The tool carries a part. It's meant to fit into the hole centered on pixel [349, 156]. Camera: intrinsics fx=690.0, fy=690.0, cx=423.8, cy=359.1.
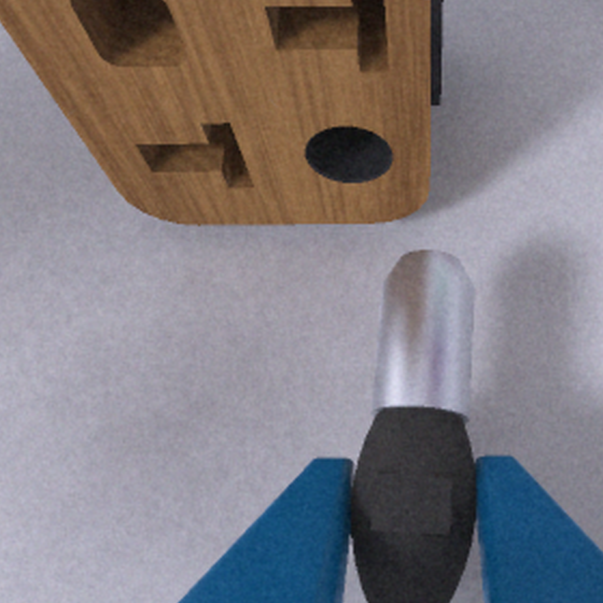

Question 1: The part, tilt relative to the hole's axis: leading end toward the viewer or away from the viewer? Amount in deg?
toward, 5.1°

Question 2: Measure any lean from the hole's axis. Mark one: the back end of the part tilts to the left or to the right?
left

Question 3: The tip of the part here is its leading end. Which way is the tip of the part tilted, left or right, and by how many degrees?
Right, 4.0 degrees

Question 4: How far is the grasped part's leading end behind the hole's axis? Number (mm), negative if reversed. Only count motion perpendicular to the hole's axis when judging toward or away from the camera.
-5.1

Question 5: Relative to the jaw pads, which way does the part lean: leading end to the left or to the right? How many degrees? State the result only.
right, 4.4°
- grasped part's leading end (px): (430, 264)
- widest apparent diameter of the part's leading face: 64 px
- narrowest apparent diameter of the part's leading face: 27 px
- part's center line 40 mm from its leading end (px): (411, 545)
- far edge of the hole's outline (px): (350, 181)
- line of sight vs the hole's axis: 51.6°
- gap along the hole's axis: 23.1 mm
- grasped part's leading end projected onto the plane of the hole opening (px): (428, 137)
